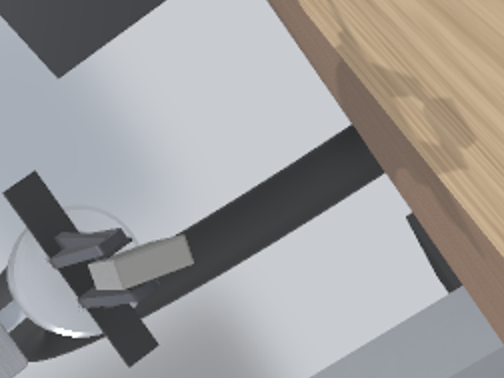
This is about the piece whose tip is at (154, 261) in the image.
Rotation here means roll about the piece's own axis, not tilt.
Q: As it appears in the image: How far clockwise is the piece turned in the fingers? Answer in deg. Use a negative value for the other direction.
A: 16
